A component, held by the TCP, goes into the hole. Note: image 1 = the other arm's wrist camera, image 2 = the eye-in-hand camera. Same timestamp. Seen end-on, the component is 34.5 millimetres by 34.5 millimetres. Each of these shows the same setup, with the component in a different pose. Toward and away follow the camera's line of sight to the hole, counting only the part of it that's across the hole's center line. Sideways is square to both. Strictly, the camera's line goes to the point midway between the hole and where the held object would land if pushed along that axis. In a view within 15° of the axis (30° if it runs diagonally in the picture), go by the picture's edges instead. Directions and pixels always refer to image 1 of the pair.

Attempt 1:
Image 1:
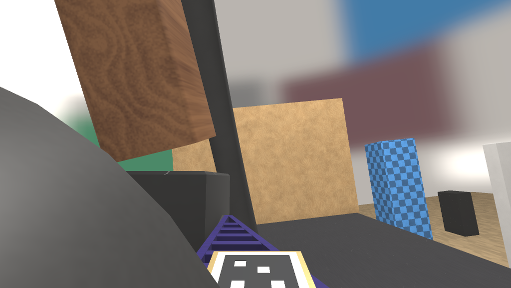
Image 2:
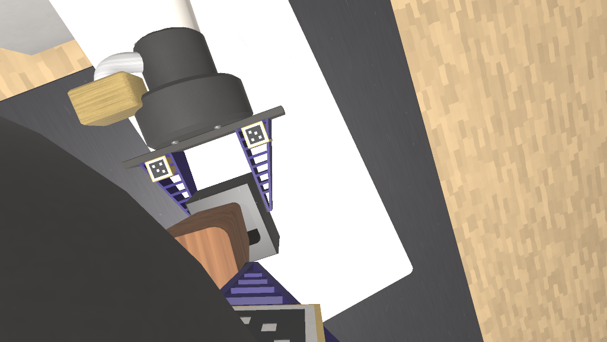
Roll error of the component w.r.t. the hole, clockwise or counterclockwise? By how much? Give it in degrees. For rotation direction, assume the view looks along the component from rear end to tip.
clockwise, 6.1°
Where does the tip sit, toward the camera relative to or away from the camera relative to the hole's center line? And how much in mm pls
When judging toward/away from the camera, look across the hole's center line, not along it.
toward, 7.3 mm
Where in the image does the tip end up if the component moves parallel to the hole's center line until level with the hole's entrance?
[166, 172]

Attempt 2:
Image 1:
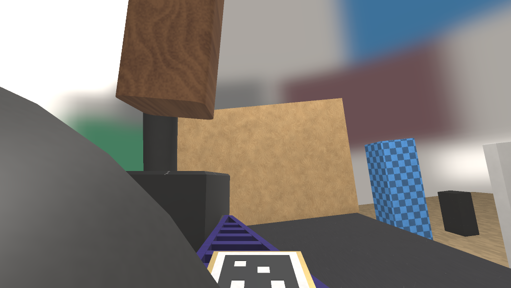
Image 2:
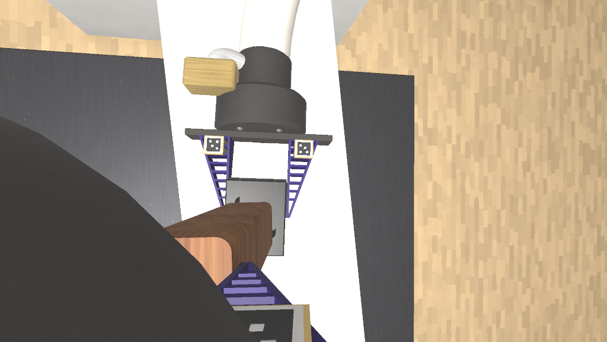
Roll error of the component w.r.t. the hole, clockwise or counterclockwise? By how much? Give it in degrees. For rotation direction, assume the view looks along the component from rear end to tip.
counterclockwise, 3.3°
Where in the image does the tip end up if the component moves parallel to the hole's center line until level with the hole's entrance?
[167, 172]

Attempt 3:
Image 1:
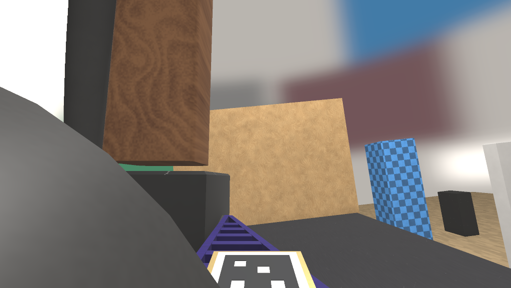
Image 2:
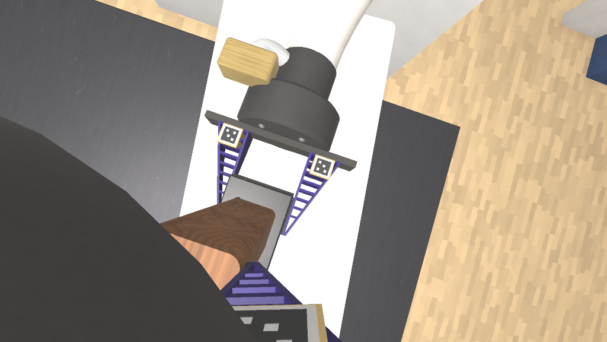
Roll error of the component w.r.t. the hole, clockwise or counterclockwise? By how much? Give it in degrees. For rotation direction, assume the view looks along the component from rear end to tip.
0.0°
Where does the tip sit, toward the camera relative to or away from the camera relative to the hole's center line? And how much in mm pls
away, 0.1 mm
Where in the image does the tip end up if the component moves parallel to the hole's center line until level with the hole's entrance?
[161, 172]

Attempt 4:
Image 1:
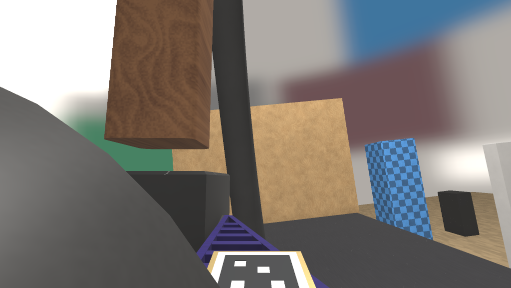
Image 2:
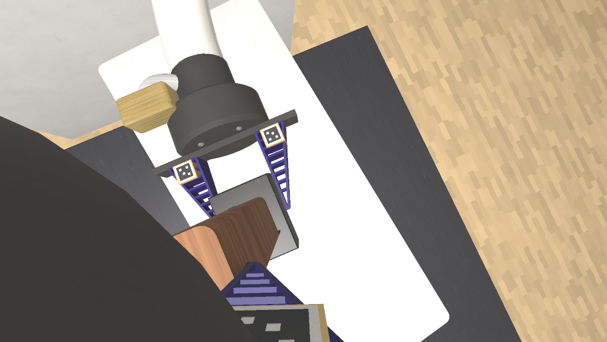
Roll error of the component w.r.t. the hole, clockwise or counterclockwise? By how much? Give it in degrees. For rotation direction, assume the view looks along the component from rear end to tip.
0.0°
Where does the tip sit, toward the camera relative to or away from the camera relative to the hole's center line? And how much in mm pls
away, 0.1 mm
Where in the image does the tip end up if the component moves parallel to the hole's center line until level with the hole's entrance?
[162, 172]
